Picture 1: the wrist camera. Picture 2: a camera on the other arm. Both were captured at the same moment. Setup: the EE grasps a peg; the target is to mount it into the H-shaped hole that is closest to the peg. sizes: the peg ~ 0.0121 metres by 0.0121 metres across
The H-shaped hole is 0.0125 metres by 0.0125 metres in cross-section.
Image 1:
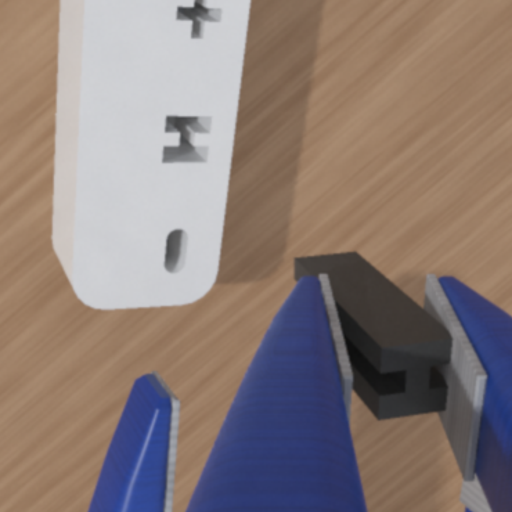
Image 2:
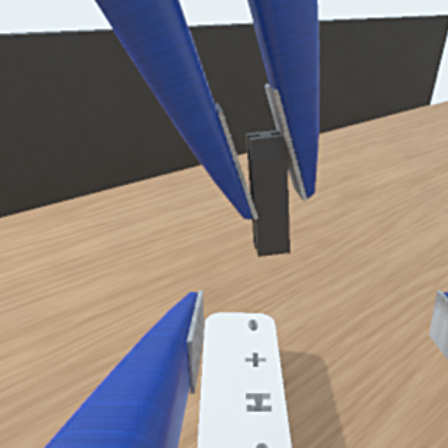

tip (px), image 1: (324, 284)
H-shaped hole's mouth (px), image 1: (186, 139)
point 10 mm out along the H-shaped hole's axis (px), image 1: (199, 152)
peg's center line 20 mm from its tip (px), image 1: (364, 325)
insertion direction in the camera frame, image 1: [-0.34, -0.47, 0.81]
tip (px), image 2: (271, 249)
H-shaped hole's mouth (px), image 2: (258, 402)
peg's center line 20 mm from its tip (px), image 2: (268, 197)
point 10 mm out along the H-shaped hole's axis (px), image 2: (260, 387)
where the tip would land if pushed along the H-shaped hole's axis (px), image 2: (258, 404)
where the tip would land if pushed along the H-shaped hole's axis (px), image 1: (186, 143)
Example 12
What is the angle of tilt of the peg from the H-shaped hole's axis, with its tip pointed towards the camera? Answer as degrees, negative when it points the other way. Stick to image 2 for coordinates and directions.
5
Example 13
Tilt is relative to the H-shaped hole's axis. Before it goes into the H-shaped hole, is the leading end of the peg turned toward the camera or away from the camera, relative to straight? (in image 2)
toward
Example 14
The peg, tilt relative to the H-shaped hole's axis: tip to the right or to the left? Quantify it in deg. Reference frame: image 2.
7° right
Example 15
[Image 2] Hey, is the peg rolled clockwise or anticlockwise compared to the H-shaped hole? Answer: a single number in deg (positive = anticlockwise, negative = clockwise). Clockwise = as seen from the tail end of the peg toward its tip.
6
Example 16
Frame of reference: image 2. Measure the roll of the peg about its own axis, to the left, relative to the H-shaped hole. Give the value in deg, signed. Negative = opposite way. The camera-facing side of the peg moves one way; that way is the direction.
-6
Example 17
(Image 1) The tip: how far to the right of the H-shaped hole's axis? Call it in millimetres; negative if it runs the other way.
-0.2
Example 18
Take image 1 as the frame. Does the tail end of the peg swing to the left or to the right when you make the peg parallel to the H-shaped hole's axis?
right
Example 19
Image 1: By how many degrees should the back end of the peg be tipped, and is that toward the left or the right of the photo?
6°, toward the right.
